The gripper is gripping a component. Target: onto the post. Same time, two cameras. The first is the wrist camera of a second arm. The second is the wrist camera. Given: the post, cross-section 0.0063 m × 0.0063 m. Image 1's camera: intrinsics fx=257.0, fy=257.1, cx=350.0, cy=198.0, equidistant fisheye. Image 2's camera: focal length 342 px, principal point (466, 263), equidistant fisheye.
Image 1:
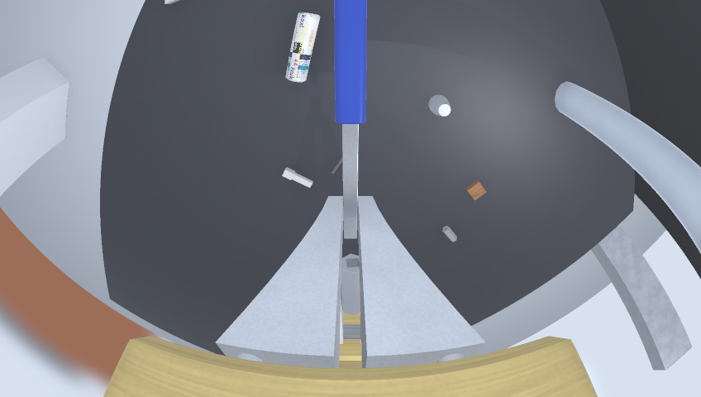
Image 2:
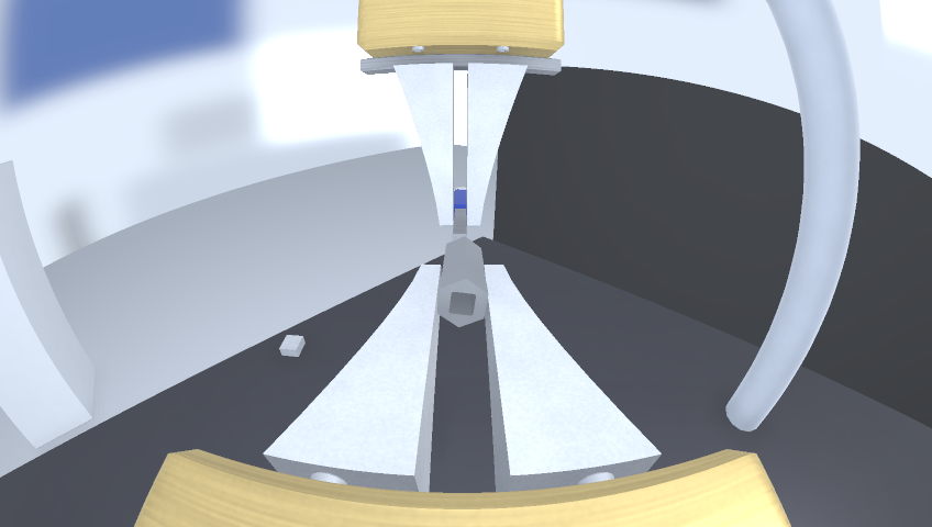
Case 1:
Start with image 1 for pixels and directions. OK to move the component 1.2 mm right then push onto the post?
No. That move goes the wrong way. Roll the component 7 deg counterclockwise, as seen from its back end. Move the component 1.2 mm left. Then slide it straight on.
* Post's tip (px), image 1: (350, 234)
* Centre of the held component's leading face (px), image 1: (352, 262)
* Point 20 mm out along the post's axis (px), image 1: (350, 263)
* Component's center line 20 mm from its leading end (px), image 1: (352, 286)
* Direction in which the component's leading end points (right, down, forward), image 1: [0.00, -0.86, -0.50]
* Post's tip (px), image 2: (459, 240)
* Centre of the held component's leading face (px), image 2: (462, 255)
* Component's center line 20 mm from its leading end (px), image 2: (462, 276)
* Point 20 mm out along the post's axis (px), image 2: (459, 256)
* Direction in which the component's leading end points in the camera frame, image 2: [-0.01, -0.36, 0.93]
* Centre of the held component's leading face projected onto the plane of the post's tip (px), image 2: (462, 240)
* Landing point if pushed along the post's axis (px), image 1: (352, 234)
